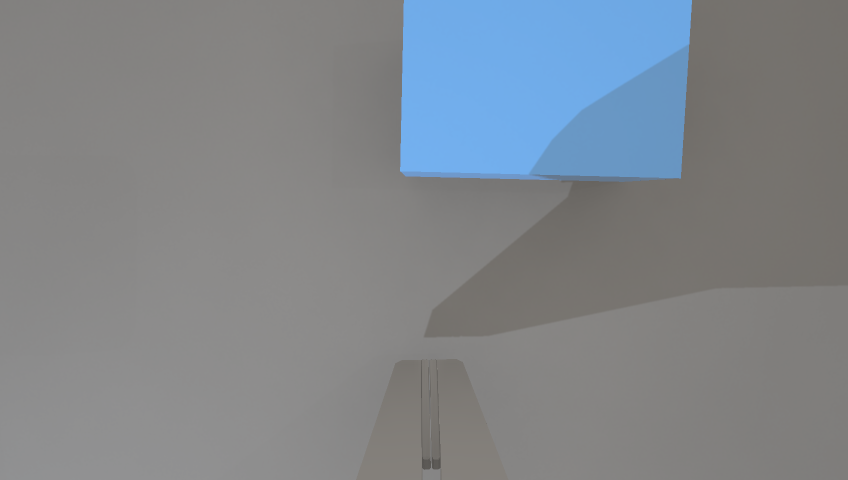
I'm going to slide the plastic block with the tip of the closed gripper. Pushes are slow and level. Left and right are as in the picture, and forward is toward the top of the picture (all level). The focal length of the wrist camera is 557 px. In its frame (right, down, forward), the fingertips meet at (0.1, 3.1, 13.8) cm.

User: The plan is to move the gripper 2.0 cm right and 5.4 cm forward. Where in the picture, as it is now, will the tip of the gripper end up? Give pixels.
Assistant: (511, 143)

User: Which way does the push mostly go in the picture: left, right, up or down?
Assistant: up

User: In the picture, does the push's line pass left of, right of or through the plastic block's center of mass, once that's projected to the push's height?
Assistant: Through it

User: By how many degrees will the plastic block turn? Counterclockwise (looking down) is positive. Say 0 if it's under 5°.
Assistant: 0
